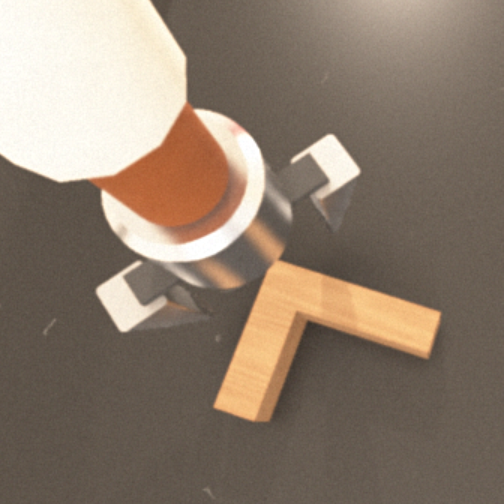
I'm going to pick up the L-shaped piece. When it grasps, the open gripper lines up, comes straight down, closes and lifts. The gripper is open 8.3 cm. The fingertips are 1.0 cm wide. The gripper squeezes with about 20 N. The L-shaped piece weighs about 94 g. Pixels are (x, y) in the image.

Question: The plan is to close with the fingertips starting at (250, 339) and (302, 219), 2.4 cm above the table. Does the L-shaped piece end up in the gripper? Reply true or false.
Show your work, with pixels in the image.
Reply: Way in: a finger hits the L-shaped piece at (251, 343).
Answer: false
